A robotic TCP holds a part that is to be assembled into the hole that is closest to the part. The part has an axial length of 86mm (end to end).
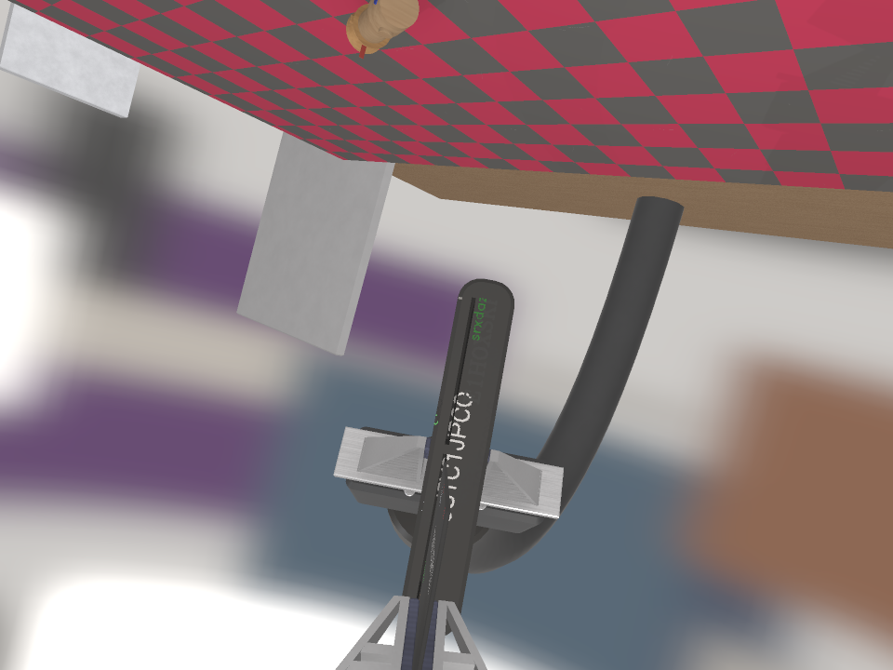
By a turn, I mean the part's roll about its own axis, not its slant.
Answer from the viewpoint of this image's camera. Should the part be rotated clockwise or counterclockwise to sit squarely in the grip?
Counterclockwise
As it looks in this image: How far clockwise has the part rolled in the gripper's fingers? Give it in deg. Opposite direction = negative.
4.4
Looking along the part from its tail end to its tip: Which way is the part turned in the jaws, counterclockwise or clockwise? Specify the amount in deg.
Clockwise, 4.4 degrees
